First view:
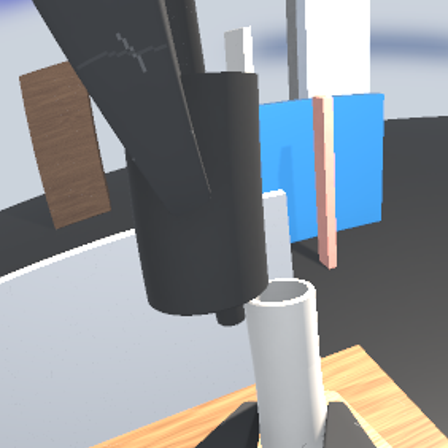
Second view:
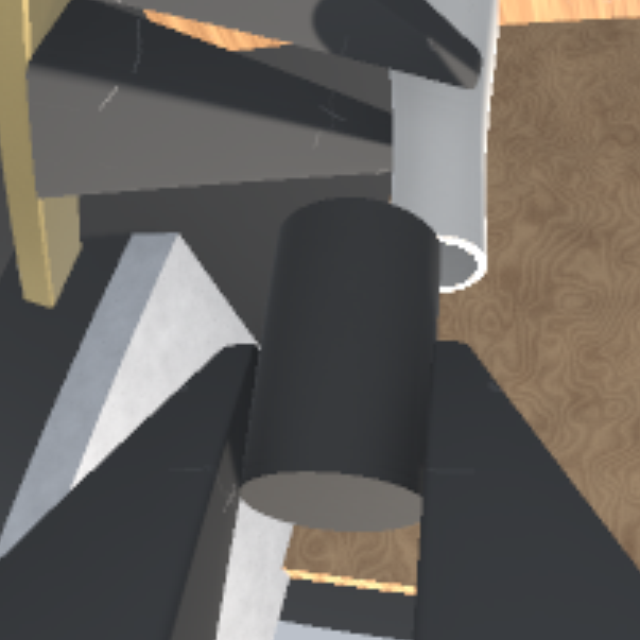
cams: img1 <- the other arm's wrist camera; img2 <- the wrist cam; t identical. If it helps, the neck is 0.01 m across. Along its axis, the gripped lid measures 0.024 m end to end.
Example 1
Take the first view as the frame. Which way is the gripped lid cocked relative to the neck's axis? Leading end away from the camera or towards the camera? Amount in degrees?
Away, 1°

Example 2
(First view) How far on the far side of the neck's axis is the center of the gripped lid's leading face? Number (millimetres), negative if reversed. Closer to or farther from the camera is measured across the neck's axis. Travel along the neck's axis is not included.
-6.8

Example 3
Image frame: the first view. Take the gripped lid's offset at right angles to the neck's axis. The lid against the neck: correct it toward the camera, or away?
away

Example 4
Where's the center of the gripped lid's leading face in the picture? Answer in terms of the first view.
[208, 289]

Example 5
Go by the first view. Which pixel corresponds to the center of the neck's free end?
[278, 290]

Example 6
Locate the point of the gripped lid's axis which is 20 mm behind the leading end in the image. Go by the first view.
[190, 118]

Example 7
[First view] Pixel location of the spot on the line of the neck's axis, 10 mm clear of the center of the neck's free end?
[272, 219]

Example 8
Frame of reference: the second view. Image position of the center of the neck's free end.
[436, 266]

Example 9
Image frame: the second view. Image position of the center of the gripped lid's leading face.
[359, 245]

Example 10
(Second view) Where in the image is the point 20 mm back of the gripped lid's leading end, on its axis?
[338, 455]

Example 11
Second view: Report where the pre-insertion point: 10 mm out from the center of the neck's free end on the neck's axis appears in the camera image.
[434, 354]

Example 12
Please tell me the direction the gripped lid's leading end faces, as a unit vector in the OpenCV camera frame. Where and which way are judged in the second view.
[0.02, -0.83, 0.55]

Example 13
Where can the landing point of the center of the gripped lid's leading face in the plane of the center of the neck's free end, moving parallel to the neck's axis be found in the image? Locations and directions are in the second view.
[362, 210]

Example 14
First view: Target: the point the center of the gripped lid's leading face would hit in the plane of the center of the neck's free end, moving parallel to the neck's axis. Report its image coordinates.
[213, 320]
